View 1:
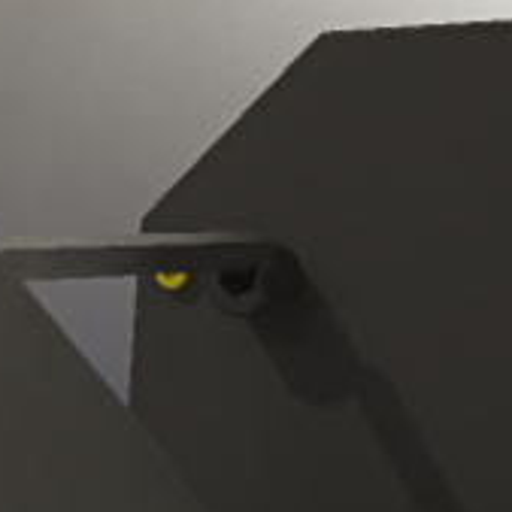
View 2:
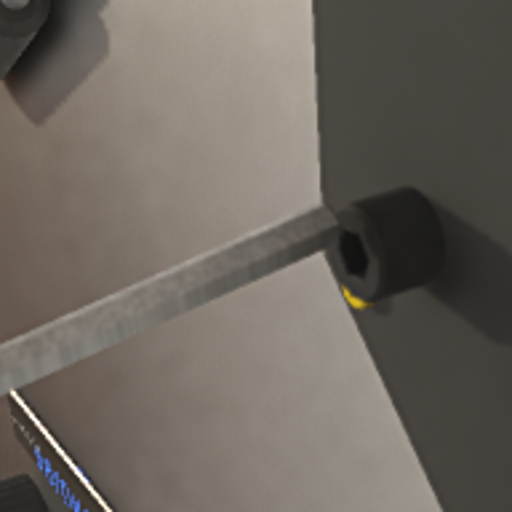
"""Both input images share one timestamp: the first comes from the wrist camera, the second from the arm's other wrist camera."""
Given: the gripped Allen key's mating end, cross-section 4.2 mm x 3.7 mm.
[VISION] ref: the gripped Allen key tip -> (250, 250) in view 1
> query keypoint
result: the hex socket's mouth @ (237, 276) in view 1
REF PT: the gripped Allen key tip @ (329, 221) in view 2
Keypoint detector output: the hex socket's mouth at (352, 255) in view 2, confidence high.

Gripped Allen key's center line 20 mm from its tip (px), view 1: (130, 255)
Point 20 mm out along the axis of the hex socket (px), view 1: (135, 265)
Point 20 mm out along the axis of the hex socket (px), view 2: (144, 320)
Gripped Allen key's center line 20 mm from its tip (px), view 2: (123, 314)
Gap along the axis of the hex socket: 2.0 mm
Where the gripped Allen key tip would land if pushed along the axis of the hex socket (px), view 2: (350, 215)
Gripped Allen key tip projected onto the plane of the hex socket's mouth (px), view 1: (259, 252)

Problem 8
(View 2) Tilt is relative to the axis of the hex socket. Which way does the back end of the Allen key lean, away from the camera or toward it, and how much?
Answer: Away from the camera, 4 degrees.

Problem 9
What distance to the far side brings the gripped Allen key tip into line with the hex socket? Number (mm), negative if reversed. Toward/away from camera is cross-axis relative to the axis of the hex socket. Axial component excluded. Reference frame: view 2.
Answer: 1.5

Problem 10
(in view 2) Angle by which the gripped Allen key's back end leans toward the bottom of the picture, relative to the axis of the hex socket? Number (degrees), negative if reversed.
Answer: 7

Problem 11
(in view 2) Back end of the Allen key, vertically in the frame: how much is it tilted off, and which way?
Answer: 7°, down
